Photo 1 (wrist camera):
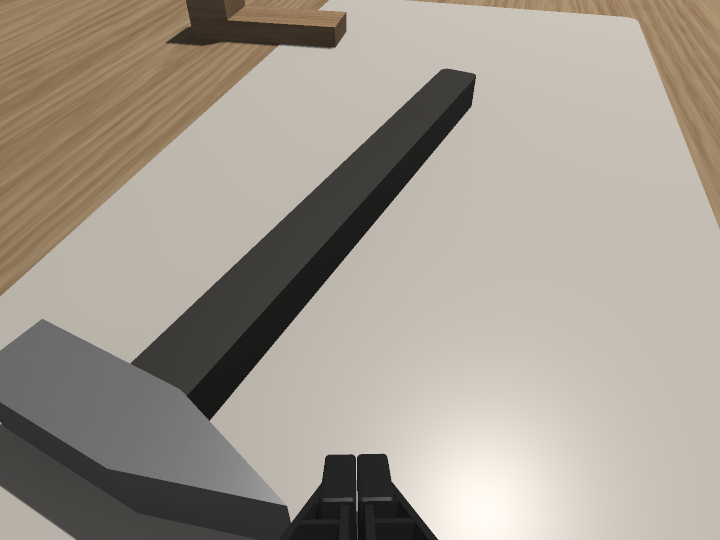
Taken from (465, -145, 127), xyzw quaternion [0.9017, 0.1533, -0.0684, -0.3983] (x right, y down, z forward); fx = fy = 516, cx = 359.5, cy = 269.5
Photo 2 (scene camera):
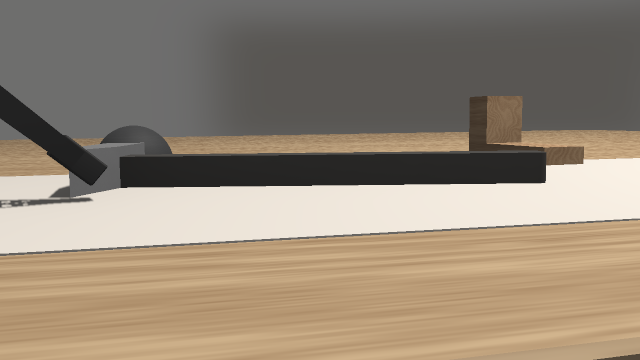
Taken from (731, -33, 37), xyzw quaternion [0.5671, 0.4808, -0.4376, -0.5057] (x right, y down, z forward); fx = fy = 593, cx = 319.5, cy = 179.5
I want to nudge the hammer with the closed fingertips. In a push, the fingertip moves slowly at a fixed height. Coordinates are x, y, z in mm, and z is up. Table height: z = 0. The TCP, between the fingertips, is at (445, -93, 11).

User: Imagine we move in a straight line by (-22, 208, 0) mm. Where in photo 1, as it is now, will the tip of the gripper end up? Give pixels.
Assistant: (451, 99)

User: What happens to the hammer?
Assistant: It slides along with almost no turn.

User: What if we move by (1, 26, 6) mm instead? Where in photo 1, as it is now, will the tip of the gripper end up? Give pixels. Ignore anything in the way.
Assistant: (395, 375)

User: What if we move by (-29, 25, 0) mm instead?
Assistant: (289, 363)

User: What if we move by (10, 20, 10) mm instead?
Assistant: (424, 395)
